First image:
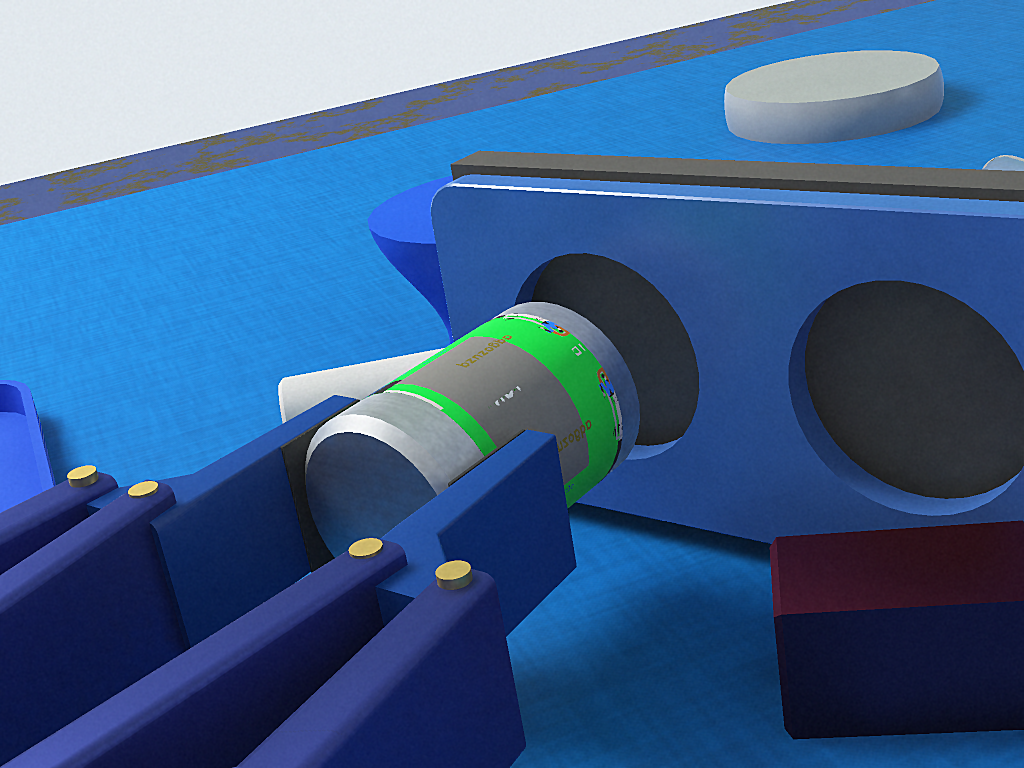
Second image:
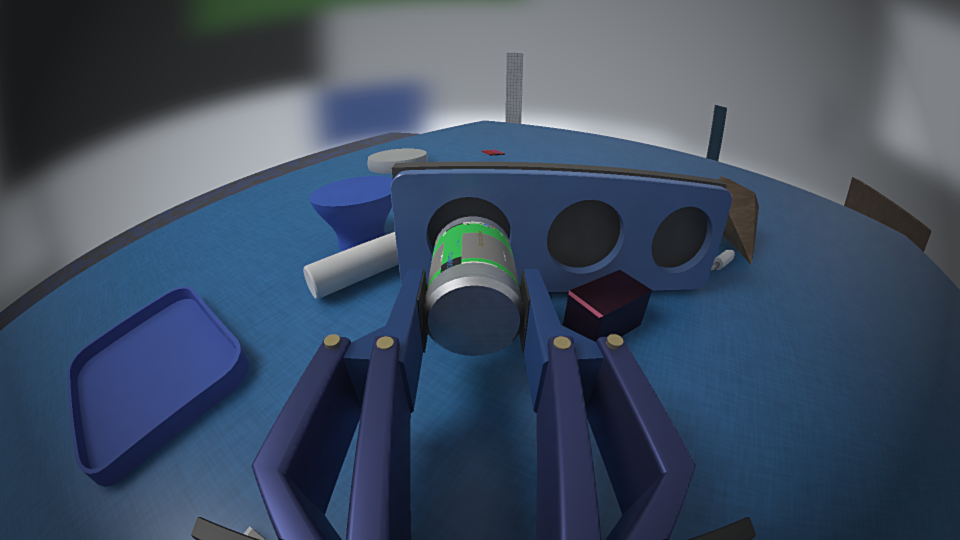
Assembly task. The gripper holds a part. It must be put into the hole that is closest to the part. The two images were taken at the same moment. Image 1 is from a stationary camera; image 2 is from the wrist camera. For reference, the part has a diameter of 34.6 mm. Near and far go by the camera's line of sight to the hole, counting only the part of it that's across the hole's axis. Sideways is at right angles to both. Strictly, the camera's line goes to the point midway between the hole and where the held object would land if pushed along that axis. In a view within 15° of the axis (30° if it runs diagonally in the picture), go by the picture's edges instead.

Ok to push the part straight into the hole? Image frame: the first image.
Yes. It's lined up and straight, so slide it straight in.
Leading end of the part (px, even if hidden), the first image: [563, 386]
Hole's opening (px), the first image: [601, 358]
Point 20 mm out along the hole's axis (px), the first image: [540, 402]
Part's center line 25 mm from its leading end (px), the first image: [481, 446]
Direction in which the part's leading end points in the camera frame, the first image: [0.58, -0.40, 0.71]
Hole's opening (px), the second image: [468, 237]
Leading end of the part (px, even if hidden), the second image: [472, 249]
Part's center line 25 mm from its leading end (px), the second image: [473, 279]
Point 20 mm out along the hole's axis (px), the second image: [468, 257]
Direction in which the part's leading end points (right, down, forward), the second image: [-0.01, -0.52, 0.85]
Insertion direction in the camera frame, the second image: [0.00, -0.52, 0.85]
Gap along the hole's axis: 14.9 mm
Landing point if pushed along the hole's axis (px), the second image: [472, 235]
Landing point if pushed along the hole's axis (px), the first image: [609, 354]
